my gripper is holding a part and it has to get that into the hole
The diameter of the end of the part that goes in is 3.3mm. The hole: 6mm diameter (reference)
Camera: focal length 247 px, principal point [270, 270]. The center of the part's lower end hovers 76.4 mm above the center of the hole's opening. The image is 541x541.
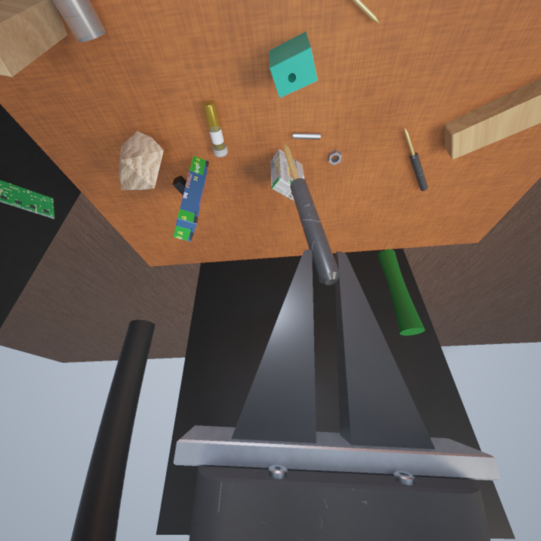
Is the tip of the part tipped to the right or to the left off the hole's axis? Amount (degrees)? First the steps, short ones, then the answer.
Tip at [284, 144]
50 mm back along its center line: [304, 203]
If it were straight, that would be at [289, 203]
The difference has a component of 14.8 px to the right
At about 2.11 px/mm, that's 14.8 / 2.11 = 7.0 mm
Its back end leans asin(7.0 / 50) = 8° that way, so its tip points to the left
Answer: 8° left
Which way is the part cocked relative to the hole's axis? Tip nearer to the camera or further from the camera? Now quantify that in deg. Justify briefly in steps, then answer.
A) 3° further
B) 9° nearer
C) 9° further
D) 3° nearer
If it were straight, the part would be seen about 30° from end-on
It's seen about 33° from end-on
Its back end leans 33 - 30 = 3° further from the camera, so its tip points nearer to the camera
Answer: D
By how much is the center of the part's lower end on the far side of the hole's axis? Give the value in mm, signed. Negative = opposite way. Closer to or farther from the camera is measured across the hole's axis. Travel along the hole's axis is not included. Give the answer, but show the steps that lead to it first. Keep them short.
Tip at [284, 144], hole at [292, 77]
Gap along the axis ≈ 76.4 mm
Pushed straight in, it lands at [279, 87]
Its miss has a component of 6.4 px further from the camera
Scale that way ≈ 1.57 px/mm
Offset = 6.4 / 1.57 = 4.1 mm
Answer: 4.1
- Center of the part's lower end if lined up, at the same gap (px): [300, 134]
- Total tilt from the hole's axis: 8°
